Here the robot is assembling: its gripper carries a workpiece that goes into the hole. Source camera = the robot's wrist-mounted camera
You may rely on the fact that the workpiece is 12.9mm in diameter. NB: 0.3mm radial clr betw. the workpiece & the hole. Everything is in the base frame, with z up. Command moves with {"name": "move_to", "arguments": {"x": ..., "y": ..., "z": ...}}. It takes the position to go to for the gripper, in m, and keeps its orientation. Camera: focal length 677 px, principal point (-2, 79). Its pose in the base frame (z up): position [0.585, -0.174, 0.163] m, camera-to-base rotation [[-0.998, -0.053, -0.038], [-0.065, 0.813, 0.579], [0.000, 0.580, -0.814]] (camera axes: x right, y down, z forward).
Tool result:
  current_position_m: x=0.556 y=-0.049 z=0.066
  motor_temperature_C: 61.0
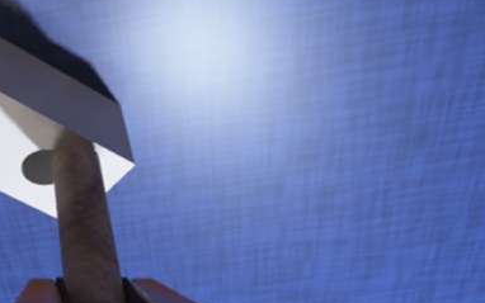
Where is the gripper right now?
x=0.556 y=-0.049 z=0.066
